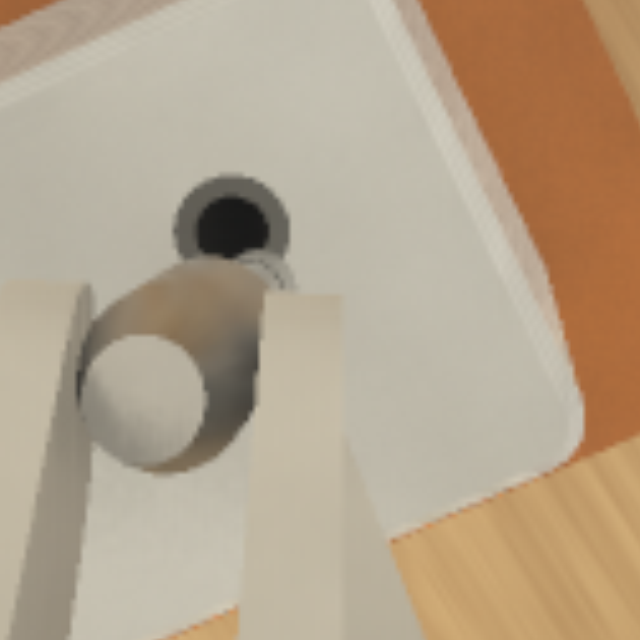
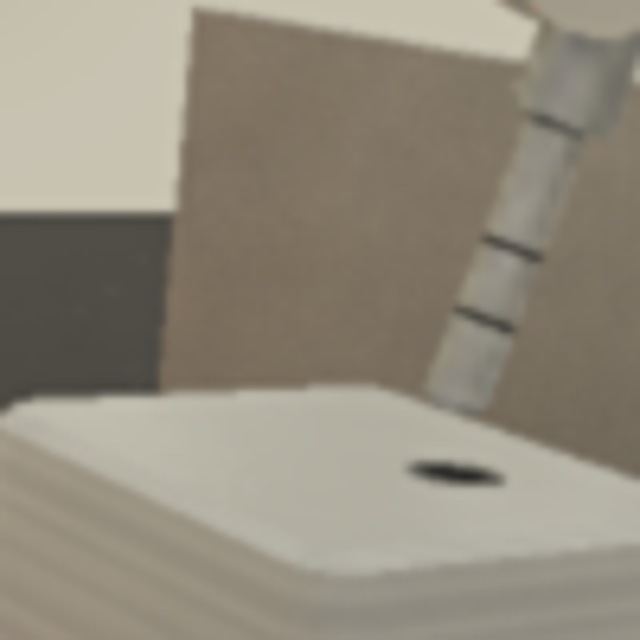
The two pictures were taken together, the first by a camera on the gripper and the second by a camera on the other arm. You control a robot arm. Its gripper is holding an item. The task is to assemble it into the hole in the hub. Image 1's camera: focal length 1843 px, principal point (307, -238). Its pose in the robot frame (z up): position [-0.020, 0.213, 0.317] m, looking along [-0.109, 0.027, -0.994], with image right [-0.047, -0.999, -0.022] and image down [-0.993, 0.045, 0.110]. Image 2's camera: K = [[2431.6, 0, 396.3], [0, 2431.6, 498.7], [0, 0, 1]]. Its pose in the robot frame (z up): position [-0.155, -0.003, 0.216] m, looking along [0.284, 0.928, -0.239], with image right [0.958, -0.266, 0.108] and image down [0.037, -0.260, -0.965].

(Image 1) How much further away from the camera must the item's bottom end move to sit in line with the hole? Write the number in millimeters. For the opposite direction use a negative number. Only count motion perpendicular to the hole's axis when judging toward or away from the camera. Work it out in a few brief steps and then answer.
Image 1: tip at (260, 287), hole at (232, 231)
Image 2: tip at (451, 408), hole at (456, 474)
Let g be the gap along the axis, d the offset away from image 1's camera, and s the offset to the right in image 1
s ≈ 3.1 mm
In image 1 it looks 4.1 mm out along the axis: 0.36 g + 0.93 d - 0.02 s = 4.1
In image 2 it looks 6.4 mm out along the axis: 0.97 g - 0.03 d - 0.22 s = 6.4
Solving: g = 7.4 mm, d = 1.6 mm
Answer: -1.6
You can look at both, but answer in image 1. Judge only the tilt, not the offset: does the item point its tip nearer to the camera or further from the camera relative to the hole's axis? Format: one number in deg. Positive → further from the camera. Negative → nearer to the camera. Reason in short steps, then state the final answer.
Tip at (260, 287)
50 mm back along its center line: (158, 384)
If it were straight, that would be at (218, 627)
The difference has a component of 212.9 px nearer to the camera
At about 16.34 px/mm, that's 212.9 / 16.34 = 13.0 mm
Its rear end leans asin(13.0 / 50) = 15° that way, so its tip points further from the camera
Answer: 15
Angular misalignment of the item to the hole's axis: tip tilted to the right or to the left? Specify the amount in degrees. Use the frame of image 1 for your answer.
6° right
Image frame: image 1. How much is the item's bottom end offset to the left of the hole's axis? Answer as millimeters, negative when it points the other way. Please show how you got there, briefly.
Tip at (260, 287), hole at (232, 231)
Gap along the axis ≈ 7.4 mm
Pushed straight in, it lands at (264, 254)
Its miss has a component of 35.0 px to the right
Scale that way ≈ 11.27 px/mm
Offset = 35.0 / 11.27 = 3.1 mm
Answer: -3.1
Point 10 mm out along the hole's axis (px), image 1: (224, 275)
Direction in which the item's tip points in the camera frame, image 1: [0.09, 0.17, 0.98]
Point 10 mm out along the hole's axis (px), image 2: (467, 378)
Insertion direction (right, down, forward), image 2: [-0.11, 0.97, 0.24]
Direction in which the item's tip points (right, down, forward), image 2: [-0.35, 0.93, 0.10]
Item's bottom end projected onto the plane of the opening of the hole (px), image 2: (442, 480)
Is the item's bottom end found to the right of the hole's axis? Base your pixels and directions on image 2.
No
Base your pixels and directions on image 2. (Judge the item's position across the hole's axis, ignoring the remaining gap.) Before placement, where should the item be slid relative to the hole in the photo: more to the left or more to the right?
It should be slid more to the right.
